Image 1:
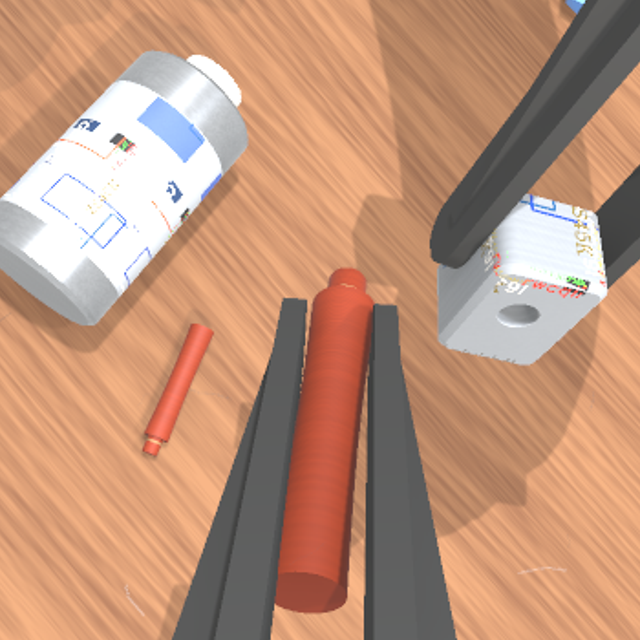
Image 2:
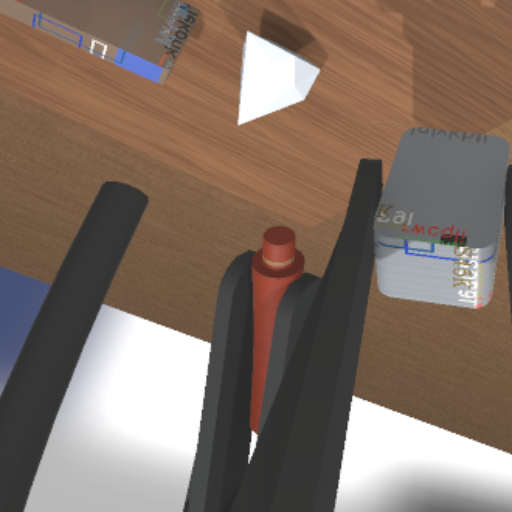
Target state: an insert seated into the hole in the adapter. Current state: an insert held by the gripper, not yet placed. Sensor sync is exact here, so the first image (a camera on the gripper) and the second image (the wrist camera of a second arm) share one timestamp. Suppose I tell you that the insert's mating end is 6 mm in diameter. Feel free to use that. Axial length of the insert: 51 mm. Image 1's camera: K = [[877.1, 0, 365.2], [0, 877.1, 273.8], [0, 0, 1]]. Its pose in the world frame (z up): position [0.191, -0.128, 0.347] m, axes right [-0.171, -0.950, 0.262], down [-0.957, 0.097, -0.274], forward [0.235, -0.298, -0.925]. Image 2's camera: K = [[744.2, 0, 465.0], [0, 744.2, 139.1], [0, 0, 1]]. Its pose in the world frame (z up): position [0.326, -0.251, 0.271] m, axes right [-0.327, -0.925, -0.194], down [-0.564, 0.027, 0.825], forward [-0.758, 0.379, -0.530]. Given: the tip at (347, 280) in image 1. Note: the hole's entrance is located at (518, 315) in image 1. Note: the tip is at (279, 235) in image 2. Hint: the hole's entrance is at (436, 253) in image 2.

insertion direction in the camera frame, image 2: [0.02, -0.76, -0.64]
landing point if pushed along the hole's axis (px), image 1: (348, 276)
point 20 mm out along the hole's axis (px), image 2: (436, 321)
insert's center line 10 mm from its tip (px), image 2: (277, 276)
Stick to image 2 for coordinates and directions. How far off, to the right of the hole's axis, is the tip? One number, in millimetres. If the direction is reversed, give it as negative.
-28
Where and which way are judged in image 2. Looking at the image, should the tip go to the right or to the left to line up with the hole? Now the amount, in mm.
right, 28 mm
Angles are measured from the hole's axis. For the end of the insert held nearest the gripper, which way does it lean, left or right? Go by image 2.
left
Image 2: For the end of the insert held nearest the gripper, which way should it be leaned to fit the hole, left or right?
right
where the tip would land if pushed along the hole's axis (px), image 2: (278, 232)
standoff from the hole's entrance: 1 mm
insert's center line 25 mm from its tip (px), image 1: (330, 408)
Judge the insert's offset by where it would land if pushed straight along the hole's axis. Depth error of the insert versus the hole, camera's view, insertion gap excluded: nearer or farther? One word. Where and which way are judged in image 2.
farther
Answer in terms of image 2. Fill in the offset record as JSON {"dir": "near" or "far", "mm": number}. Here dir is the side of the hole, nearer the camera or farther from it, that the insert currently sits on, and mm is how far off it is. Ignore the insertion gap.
{"dir": "far", "mm": 10}
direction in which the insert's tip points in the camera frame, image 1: [0.08, -0.68, 0.73]
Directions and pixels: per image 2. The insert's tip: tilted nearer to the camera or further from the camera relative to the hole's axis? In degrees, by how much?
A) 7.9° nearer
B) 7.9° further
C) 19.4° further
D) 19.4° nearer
B
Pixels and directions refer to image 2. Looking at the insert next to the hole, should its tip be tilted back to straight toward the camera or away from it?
Its tip should be tilted back toward the camera.
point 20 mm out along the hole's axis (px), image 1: (526, 427)
